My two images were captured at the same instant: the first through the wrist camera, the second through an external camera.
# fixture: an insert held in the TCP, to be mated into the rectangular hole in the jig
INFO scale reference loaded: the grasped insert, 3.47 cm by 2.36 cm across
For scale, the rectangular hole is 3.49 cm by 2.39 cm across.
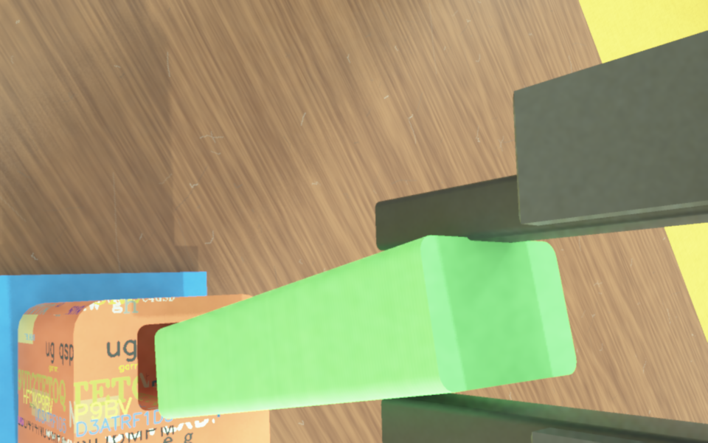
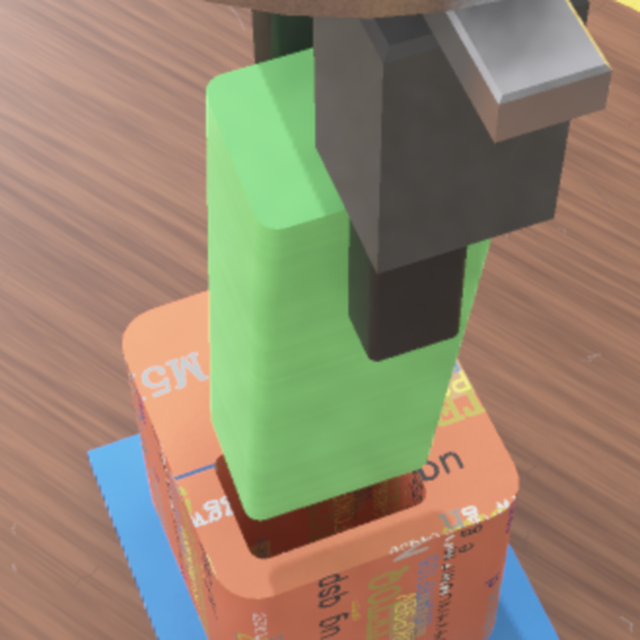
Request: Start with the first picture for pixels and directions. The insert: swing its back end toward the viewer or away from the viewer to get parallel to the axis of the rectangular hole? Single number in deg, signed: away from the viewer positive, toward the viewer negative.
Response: 2

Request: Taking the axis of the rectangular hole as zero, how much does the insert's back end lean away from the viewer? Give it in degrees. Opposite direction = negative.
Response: -2

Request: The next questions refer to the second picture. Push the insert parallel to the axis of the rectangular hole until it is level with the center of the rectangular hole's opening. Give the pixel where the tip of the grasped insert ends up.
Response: (319,474)

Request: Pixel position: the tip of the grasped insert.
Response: (319,436)

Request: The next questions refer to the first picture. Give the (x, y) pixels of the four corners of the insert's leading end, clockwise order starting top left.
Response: (154,328), (265,323), (273,404), (159,420)

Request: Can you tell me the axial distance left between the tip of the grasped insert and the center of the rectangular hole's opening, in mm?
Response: 13.9

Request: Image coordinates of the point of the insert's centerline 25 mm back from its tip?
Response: (262,358)

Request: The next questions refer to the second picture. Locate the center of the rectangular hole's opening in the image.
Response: (319,479)

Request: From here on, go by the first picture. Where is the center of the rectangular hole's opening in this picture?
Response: (195,362)

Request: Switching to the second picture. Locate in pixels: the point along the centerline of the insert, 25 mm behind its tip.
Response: (326,377)

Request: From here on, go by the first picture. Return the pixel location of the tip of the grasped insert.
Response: (216,368)

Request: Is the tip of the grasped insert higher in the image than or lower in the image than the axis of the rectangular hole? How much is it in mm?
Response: 0.9 mm lower

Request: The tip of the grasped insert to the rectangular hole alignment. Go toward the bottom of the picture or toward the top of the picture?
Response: Up

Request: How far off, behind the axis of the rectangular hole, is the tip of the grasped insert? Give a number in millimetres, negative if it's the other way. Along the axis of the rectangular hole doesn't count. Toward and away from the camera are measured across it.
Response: -0.2

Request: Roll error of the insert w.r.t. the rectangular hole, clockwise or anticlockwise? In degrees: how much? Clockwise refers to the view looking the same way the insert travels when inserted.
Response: 1° clockwise

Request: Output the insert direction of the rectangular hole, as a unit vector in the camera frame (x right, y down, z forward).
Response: [-0.63, 0.10, 0.77]

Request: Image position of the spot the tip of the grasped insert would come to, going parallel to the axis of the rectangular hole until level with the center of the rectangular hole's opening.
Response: (193,365)

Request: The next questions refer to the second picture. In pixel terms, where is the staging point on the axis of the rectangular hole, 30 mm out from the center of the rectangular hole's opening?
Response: (317,392)

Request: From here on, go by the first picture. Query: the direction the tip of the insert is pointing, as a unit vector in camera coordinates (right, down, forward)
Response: [-0.61, 0.25, 0.75]

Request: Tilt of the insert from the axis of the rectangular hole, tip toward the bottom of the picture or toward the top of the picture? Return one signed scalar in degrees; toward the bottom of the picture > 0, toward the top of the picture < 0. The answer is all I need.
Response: 9
